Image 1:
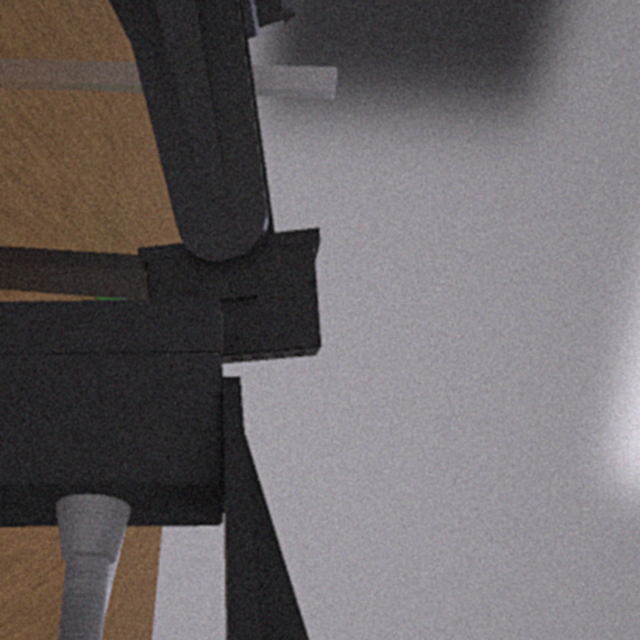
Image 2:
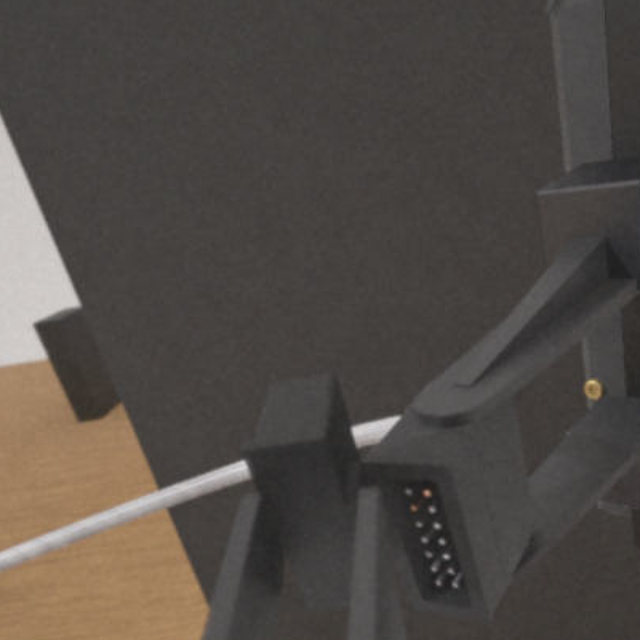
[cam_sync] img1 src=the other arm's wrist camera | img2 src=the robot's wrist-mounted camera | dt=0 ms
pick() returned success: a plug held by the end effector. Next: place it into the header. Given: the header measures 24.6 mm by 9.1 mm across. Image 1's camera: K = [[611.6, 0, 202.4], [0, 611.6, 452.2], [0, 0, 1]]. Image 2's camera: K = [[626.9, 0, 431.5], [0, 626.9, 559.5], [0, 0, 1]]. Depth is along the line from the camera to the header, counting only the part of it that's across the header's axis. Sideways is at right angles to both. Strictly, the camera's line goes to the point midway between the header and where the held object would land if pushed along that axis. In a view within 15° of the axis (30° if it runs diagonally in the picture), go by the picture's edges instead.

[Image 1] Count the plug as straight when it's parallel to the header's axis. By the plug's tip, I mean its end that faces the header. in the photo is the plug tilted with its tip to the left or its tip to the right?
right
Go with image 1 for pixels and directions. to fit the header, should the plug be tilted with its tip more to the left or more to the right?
left
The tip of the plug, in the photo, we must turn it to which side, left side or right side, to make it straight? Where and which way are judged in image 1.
left
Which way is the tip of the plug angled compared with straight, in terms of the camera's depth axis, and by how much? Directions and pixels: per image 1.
Away from the camera, 26°
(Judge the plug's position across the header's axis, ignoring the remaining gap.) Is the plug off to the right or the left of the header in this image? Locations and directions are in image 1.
The right
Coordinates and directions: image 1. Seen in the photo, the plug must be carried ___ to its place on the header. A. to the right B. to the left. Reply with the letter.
B
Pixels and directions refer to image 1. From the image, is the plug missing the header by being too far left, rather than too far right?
No
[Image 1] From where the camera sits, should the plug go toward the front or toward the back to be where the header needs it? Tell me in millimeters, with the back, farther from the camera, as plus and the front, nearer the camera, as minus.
-8.3 mm
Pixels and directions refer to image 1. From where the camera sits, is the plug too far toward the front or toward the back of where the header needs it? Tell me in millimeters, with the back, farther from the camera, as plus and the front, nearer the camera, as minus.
+8.3 mm
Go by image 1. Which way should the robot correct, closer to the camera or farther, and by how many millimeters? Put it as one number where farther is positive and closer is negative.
-8.3 mm
